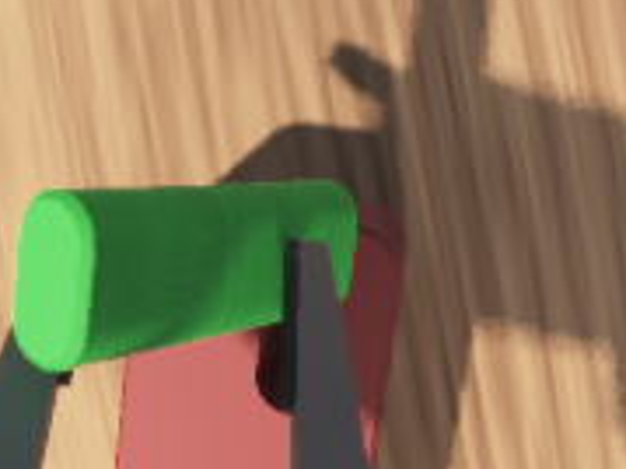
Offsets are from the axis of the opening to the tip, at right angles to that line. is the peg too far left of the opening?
no
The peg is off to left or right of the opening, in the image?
Right
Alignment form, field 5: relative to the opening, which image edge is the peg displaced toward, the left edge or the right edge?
Right edge
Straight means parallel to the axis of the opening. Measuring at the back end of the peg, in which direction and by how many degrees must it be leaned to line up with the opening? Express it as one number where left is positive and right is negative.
-24°
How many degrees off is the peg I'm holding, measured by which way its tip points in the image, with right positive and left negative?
24°
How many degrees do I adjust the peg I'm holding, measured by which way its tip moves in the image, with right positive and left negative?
-24°
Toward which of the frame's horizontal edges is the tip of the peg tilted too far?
Toward the bottom edge
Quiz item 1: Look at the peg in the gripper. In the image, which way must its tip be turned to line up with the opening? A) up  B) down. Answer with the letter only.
A
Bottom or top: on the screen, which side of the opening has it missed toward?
top
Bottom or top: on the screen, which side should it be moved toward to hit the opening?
bottom
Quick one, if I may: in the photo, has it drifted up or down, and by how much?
Up, 20.9 mm
